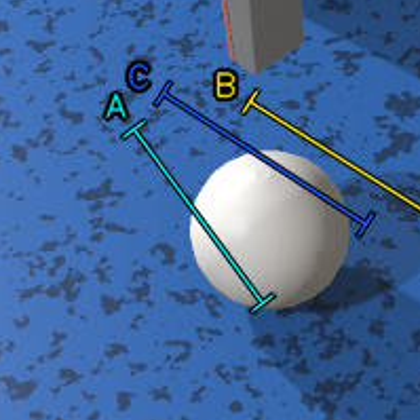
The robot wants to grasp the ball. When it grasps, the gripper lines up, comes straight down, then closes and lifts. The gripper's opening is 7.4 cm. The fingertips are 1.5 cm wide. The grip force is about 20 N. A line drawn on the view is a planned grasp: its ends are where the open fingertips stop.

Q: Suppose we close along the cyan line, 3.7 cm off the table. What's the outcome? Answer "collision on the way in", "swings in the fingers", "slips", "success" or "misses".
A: slips
